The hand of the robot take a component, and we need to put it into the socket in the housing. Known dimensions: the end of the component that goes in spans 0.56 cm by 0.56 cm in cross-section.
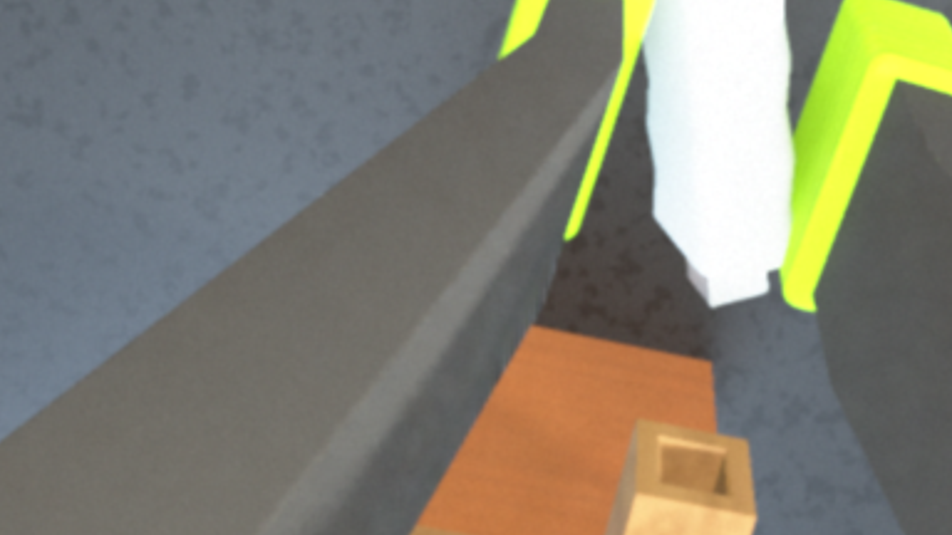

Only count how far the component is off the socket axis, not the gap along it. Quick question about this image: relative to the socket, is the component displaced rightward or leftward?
It's displaced leftward.
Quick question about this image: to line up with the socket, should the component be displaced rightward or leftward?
It should be displaced rightward.
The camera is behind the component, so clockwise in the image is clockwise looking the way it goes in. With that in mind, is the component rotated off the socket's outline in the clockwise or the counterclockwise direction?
It's rotated off in the counterclockwise direction.
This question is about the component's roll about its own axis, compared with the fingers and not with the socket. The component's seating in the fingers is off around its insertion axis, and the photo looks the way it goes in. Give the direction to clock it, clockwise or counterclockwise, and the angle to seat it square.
clockwise, 20°
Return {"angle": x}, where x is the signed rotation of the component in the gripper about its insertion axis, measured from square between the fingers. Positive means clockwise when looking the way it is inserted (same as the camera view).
{"angle": -20}
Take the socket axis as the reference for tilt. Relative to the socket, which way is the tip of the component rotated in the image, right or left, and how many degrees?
Right, 17 degrees
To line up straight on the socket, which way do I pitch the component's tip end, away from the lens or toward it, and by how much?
Toward the lens, 4°
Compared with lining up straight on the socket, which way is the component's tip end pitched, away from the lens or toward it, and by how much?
Away from the lens, 4°
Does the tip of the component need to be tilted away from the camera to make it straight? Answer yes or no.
no
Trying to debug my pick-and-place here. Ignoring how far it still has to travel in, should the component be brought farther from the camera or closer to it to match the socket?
Closer
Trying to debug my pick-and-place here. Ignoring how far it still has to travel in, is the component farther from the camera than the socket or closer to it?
Farther
